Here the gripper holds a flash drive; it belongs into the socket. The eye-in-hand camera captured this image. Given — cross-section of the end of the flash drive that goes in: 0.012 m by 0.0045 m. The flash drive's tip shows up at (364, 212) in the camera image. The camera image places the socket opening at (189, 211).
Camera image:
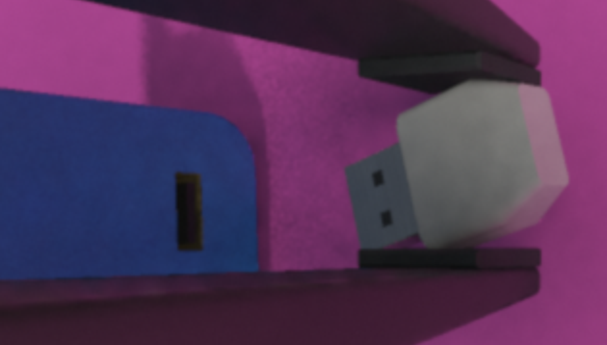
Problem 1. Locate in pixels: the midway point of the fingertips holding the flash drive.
(484, 169)
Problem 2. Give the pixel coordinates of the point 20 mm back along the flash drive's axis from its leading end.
(478, 163)
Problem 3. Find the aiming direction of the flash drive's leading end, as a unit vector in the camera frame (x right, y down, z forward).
[-0.79, 0.28, 0.55]
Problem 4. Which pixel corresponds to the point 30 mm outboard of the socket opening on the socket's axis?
(318, 193)
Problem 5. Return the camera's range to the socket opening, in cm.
18.9 cm
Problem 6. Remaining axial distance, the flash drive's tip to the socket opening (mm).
43 mm
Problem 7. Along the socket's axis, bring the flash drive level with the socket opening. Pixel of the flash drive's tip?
(167, 235)
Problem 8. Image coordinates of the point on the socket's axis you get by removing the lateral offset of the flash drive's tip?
(384, 184)
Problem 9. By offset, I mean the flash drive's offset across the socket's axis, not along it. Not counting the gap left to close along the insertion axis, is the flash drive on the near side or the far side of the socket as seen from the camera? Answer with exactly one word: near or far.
near
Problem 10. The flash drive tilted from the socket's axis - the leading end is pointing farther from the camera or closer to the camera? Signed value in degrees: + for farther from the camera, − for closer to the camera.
-3
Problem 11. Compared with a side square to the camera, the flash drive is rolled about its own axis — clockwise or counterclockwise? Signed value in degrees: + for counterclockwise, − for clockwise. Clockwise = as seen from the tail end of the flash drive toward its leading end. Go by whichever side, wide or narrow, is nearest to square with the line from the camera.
-18
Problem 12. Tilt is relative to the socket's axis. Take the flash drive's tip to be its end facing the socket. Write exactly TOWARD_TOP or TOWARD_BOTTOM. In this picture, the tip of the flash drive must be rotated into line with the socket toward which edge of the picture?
TOWARD_TOP
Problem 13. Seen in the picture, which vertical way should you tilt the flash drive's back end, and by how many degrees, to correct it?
Down, 12°
